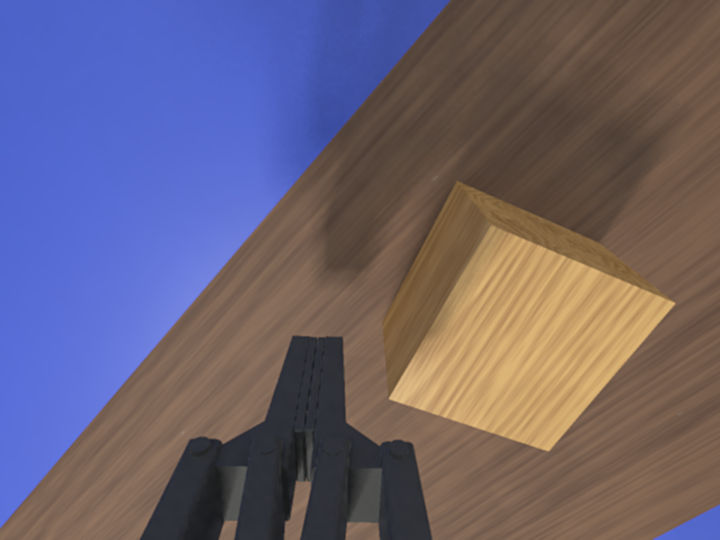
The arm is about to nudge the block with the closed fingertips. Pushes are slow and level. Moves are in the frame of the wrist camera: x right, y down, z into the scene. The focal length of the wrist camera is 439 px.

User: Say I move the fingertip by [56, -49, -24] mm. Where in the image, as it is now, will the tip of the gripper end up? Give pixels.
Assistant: [507, 202]

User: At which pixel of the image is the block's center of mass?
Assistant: [502, 314]

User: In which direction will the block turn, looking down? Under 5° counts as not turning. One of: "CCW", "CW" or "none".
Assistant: CW

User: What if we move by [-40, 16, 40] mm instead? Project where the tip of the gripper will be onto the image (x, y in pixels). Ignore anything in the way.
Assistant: [233, 377]

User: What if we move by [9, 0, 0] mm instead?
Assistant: [345, 359]

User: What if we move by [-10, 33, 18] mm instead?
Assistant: [296, 437]

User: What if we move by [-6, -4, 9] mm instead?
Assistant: [304, 342]

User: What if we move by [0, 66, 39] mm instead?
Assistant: [326, 495]

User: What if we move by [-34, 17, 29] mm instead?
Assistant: [241, 386]
